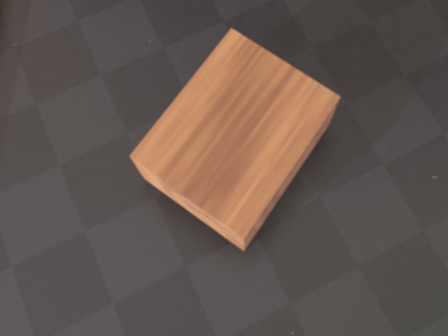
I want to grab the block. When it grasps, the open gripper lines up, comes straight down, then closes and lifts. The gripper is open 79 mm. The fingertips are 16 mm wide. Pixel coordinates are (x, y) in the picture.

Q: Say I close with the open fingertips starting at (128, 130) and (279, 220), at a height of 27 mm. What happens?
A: It's held firmly, and lifts cleanly.
